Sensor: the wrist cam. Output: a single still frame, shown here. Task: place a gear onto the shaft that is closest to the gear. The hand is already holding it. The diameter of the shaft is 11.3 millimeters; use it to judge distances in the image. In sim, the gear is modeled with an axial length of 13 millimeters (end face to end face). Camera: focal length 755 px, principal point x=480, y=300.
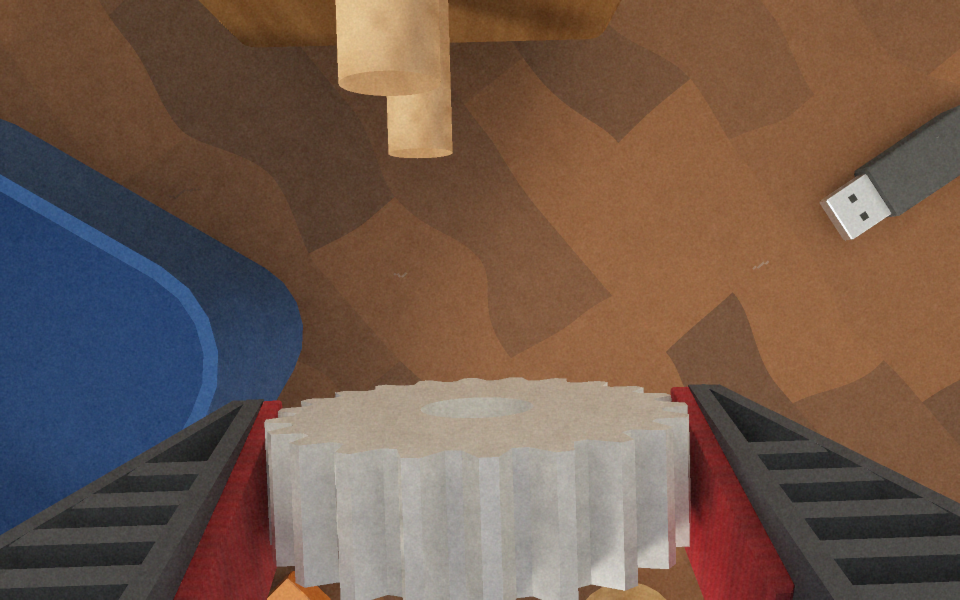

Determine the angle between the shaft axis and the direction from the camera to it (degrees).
76.2°
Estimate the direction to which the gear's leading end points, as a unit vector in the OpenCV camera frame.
[-0.03, -1.00, -0.04]
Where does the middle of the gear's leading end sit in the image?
x=477, y=407
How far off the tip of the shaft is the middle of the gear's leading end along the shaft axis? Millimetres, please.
37 mm
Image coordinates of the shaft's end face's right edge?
x=440, y=83
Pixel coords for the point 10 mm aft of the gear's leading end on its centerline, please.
x=479, y=493
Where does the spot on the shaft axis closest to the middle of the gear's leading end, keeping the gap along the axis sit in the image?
x=400, y=410
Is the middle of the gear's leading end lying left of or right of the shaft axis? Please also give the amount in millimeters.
Right, 9 mm
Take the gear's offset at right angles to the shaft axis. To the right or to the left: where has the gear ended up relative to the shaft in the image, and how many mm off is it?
To the right, 9 mm
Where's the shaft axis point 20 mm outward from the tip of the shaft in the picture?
x=395, y=263
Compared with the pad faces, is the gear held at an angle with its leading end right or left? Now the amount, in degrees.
0.0°
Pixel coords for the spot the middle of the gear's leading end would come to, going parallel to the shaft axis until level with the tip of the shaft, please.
x=467, y=83
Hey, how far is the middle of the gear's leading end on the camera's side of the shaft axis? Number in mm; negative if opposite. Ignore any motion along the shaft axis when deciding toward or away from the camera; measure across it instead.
0
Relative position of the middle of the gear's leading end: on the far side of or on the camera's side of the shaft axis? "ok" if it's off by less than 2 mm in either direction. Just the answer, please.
ok
